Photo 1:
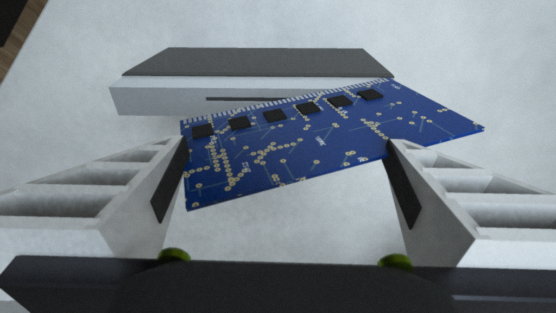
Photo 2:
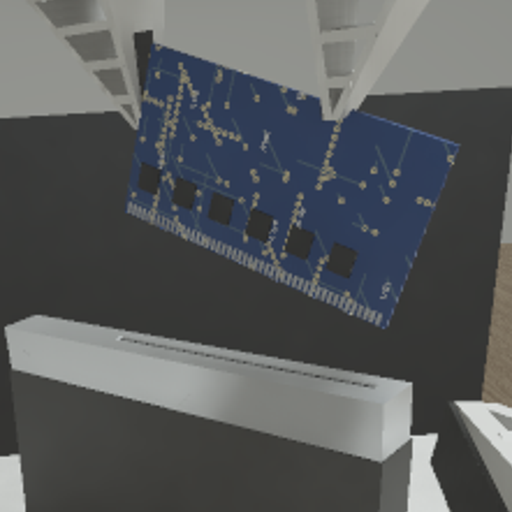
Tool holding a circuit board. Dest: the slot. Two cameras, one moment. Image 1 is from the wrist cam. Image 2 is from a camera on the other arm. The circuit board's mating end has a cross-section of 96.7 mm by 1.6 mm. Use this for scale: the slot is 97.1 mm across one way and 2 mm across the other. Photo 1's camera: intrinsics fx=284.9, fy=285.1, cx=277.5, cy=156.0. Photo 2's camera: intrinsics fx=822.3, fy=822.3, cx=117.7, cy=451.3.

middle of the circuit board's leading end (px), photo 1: (292, 98)
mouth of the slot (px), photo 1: (295, 100)
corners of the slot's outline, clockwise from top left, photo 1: (209, 97), (381, 99), (381, 102), (210, 101)
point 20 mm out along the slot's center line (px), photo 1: (296, 117)
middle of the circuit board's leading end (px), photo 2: (245, 265)
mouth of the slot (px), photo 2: (231, 358)
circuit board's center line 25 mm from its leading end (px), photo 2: (266, 187)
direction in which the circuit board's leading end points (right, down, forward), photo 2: [-0.15, 0.78, 0.60]
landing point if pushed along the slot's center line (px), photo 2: (248, 345)
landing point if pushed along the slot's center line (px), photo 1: (291, 77)
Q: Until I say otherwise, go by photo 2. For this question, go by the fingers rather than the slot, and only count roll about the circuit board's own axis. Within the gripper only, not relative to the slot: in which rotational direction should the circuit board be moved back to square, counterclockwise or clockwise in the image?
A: Clockwise
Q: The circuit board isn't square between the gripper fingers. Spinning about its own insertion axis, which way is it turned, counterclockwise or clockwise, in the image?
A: counterclockwise
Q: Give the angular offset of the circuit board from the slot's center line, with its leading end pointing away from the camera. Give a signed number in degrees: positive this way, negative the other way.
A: 10
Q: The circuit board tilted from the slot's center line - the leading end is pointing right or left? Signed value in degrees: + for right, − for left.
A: -16
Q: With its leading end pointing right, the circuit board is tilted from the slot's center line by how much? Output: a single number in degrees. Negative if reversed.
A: -16
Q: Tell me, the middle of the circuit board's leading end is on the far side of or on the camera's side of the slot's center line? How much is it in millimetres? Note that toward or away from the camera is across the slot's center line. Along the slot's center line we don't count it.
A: 11.8 mm to the far side
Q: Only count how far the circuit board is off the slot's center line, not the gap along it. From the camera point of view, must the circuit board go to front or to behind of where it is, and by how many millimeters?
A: To front, 11.8 mm
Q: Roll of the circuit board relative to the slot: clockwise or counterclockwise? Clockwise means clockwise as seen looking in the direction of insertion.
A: counterclockwise
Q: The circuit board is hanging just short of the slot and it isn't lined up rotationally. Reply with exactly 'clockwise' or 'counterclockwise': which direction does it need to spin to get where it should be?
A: clockwise
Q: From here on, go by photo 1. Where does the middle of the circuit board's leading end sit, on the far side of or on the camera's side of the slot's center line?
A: camera's side
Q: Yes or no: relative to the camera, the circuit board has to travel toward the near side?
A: No
